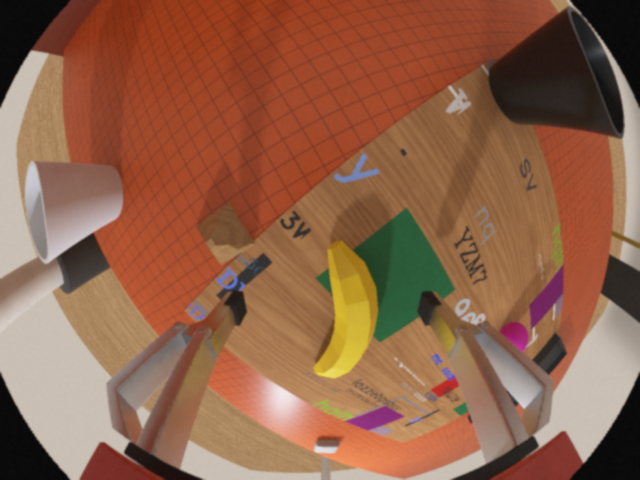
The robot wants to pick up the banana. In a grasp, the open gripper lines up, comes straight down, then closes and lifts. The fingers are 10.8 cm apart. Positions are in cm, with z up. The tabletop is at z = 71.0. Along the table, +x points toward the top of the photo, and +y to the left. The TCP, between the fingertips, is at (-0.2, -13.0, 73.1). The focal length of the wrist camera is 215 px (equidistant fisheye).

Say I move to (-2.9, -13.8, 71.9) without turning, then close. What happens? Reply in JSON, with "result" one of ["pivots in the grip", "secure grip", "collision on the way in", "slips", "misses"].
{"result": "secure grip"}
